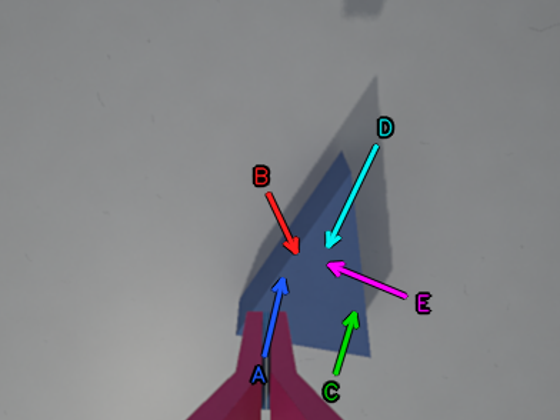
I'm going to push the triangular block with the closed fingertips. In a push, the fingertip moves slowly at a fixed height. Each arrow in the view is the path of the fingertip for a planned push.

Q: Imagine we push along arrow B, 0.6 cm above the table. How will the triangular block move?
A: It slides along with almost no turn.
